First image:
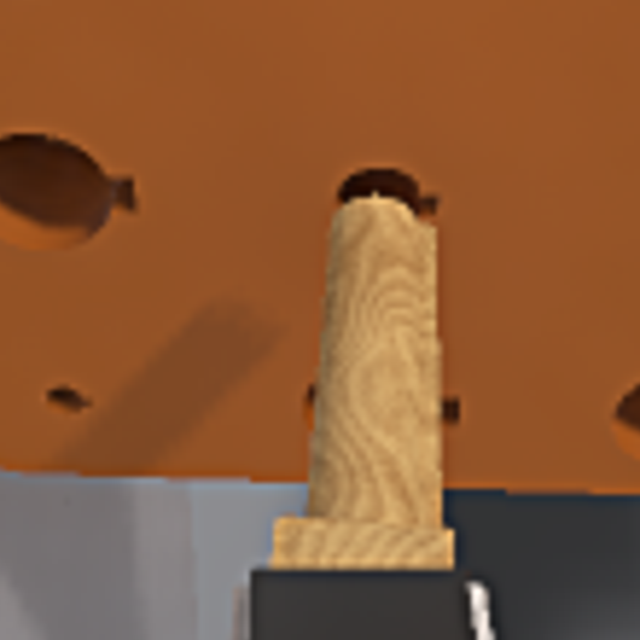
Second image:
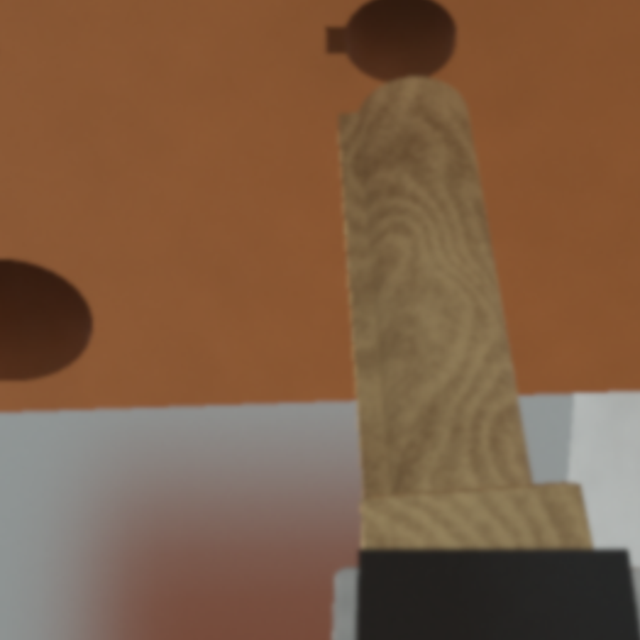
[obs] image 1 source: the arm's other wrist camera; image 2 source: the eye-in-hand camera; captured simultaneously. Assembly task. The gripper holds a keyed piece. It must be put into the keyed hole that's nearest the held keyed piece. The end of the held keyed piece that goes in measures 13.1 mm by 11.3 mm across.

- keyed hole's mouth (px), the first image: (379, 202)
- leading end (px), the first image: (375, 231)
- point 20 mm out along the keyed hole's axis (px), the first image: (382, 310)
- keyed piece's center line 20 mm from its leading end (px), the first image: (370, 349)
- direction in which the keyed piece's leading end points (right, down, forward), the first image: [0.08, -0.50, 0.86]
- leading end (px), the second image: (412, 120)
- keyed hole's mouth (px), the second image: (400, 38)
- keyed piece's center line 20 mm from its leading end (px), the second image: (431, 270)
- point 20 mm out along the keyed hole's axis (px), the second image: (408, 172)
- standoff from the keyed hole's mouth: 9.3 mm
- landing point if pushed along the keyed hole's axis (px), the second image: (408, 61)
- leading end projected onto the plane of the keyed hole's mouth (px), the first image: (373, 184)
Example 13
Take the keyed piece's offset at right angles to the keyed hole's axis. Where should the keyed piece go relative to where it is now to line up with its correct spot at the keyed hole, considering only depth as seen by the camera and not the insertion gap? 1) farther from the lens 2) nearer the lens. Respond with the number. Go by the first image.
1
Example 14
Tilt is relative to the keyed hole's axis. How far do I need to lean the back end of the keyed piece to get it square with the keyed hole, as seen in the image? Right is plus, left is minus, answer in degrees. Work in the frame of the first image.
2°
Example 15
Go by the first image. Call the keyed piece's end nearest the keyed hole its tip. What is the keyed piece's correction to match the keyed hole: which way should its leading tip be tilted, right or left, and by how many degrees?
Left, 2 degrees
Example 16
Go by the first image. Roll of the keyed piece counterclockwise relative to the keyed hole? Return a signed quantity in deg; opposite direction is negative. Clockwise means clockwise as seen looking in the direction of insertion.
0
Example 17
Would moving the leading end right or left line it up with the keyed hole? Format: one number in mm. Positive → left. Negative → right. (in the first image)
-0.7
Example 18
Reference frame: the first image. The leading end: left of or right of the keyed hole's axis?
left
